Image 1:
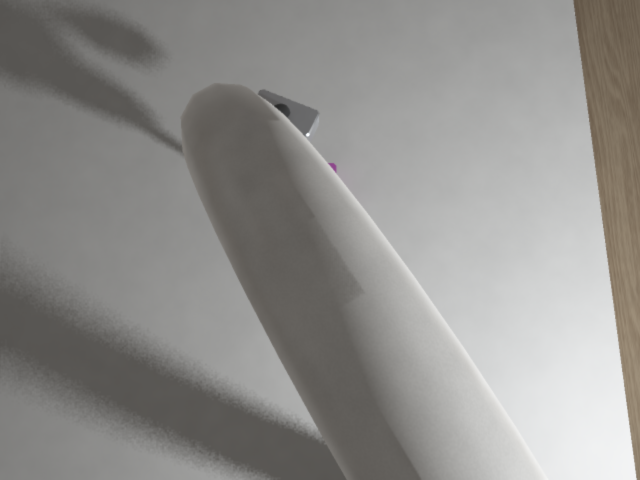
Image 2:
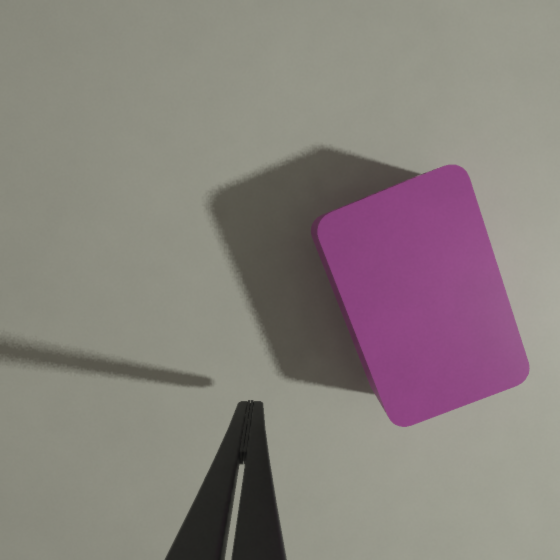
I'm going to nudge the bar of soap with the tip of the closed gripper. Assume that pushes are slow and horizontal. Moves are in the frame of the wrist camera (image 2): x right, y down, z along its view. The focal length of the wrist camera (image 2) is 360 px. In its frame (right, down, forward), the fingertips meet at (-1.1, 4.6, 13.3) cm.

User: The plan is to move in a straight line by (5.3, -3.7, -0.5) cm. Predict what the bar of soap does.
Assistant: It slides along with almost no turn.

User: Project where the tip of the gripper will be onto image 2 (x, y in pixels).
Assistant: (397, 305)

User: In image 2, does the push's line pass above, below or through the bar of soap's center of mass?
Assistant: Through it
